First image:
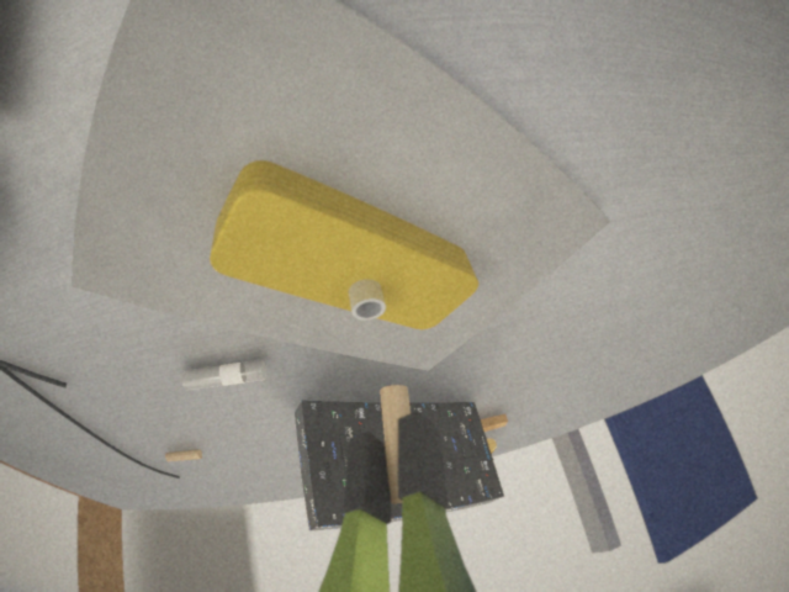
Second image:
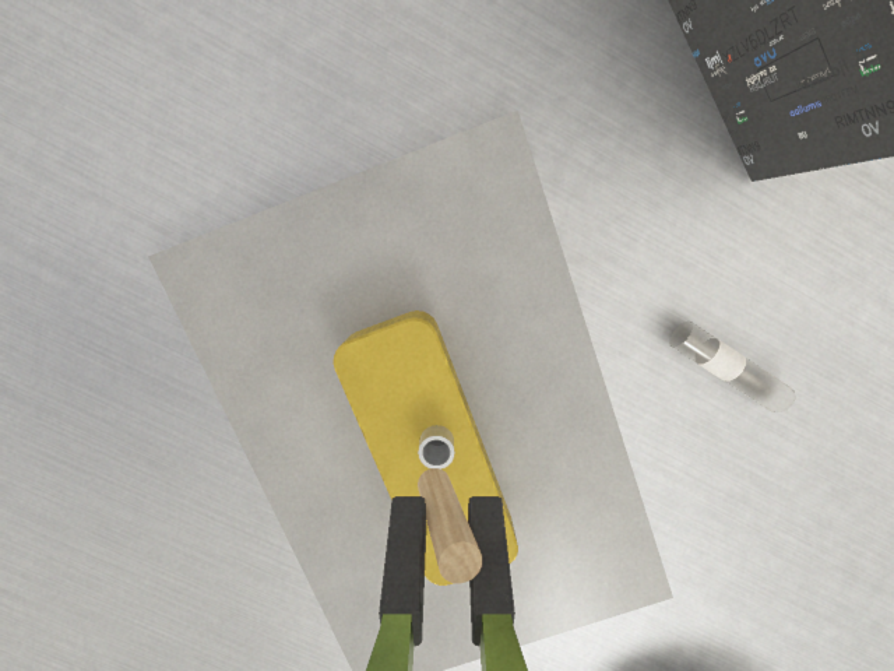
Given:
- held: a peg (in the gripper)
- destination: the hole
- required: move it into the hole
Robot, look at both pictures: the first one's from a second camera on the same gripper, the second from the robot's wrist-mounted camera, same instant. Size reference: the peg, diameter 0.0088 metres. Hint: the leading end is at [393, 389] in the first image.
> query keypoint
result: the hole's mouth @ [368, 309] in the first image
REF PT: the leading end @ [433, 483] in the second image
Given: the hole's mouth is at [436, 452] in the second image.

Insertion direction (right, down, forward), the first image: [-0.20, -0.77, 0.61]
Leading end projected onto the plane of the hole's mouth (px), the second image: [436, 438]
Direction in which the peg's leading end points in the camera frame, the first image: [-0.10, -0.86, 0.49]
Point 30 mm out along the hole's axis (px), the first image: [385, 385]
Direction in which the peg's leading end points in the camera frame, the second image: [-0.17, -0.13, 0.98]
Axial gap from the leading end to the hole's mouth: 29.8 mm
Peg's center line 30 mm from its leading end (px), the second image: [454, 544]
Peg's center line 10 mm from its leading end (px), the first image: [397, 419]
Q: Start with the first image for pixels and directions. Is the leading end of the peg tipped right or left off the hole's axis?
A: Right
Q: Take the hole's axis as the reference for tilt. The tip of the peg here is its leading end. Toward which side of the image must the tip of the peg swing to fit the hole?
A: Left
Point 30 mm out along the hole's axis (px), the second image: [434, 501]
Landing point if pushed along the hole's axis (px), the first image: [377, 315]
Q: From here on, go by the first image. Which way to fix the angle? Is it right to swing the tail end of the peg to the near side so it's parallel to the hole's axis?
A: Yes
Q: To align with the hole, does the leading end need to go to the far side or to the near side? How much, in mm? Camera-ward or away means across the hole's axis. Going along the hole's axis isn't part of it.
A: Near side, 4.5 mm
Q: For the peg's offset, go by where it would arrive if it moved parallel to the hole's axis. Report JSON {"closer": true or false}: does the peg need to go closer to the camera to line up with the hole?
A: {"closer": true}
